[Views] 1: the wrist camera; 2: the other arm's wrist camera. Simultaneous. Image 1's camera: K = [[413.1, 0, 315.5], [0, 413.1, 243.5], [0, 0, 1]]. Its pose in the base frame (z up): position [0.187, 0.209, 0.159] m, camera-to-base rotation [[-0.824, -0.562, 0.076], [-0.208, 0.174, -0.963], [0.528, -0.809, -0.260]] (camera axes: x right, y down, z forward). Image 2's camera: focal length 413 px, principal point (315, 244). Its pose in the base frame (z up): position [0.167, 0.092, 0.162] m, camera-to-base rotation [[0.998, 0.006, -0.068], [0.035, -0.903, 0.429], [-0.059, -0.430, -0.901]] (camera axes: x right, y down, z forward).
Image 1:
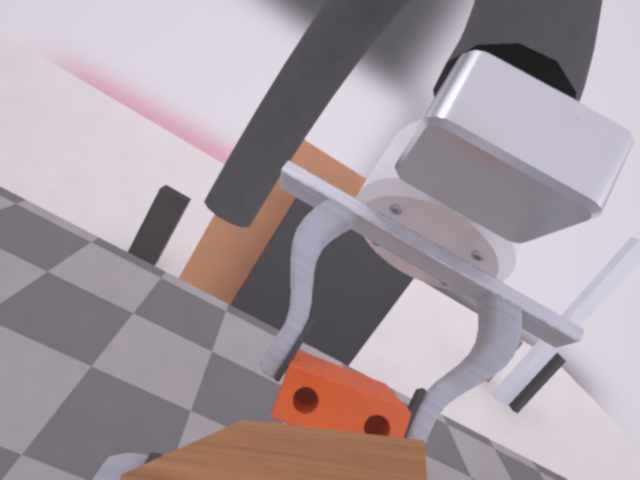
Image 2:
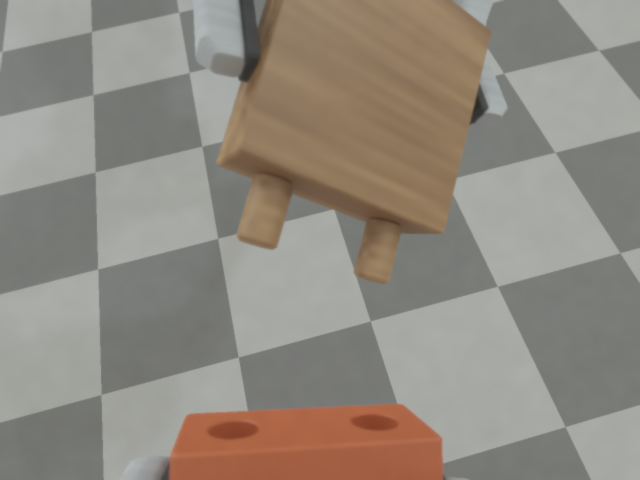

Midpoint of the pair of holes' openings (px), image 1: (341, 414)
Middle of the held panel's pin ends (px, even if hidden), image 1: (337, 449)
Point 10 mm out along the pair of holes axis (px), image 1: (343, 424)
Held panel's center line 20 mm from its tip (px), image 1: (318, 475)
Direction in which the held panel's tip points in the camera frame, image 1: [0.24, 0.22, 0.95]
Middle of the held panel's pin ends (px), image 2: (317, 263)
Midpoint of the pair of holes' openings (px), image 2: (306, 424)
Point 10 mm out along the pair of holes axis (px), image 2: (307, 363)
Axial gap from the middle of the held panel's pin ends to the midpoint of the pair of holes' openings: 26.7 mm
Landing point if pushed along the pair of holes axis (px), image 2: (315, 419)
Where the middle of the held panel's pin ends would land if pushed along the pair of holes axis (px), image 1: (332, 418)
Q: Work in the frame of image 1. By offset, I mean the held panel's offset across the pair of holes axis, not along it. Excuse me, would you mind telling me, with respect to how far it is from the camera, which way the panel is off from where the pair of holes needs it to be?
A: Too far from the camera
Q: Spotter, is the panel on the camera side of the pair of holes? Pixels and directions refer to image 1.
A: No
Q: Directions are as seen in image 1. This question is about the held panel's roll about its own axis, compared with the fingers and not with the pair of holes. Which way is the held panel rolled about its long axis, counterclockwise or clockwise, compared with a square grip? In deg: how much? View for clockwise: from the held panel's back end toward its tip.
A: Counterclockwise, 2°
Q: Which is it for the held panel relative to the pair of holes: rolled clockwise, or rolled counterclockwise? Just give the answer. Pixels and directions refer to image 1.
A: Counterclockwise
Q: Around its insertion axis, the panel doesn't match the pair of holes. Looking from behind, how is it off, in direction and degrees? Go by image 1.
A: Counter-clockwise by 18°
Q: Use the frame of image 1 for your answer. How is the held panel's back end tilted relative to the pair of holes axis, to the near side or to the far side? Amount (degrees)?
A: Near side, 8°
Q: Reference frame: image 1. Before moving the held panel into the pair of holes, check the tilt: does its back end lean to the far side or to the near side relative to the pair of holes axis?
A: Near side
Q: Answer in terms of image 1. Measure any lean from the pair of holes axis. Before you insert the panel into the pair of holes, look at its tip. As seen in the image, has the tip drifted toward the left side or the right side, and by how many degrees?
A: The right side, 13 degrees
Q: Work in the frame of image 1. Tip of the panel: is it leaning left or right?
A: Right.
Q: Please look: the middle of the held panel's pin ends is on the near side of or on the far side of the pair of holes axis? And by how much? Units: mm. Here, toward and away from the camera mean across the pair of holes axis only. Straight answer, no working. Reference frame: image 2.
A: Far side, 2.4 mm
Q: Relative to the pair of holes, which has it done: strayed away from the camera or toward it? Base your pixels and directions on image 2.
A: away
